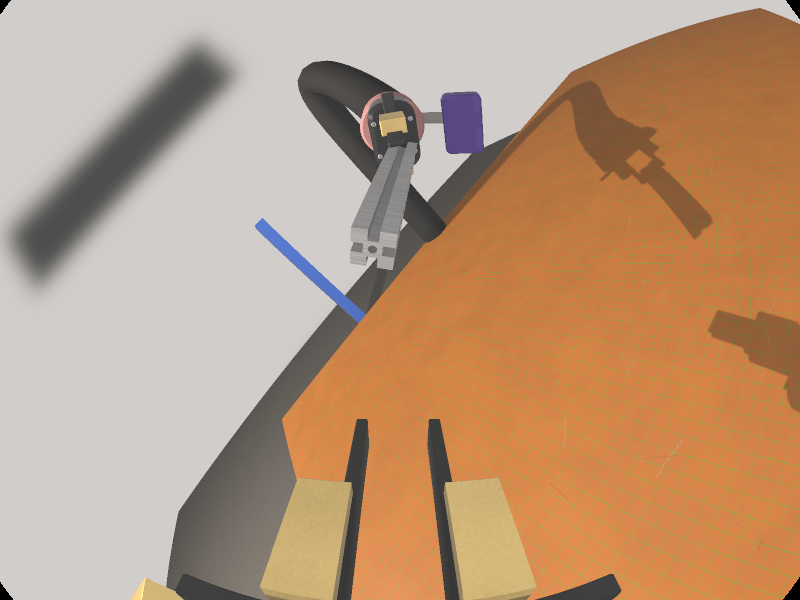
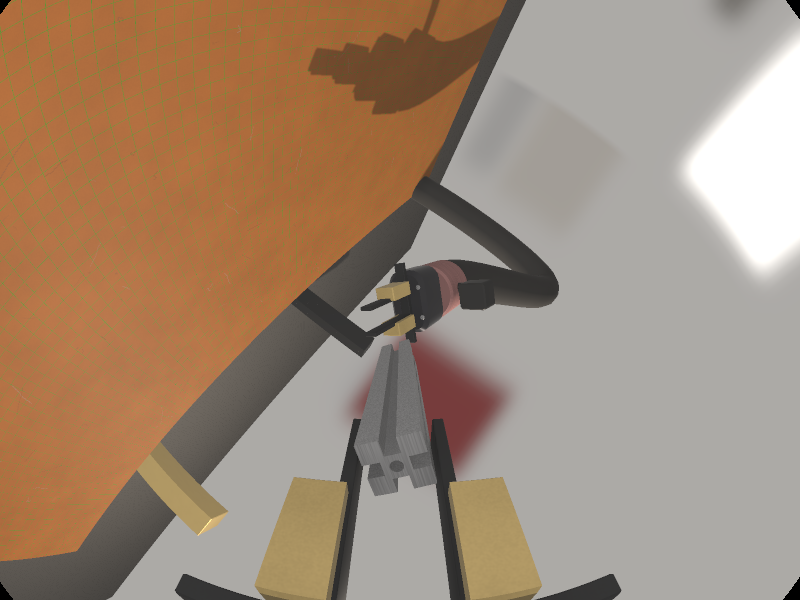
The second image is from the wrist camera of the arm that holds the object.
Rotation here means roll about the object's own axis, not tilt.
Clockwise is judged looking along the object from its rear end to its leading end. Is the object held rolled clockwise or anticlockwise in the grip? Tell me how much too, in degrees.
16.0° anticlockwise
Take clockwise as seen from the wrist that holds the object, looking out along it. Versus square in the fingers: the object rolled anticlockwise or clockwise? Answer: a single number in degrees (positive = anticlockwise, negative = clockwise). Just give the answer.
16.0
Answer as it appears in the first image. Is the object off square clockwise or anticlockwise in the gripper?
clockwise
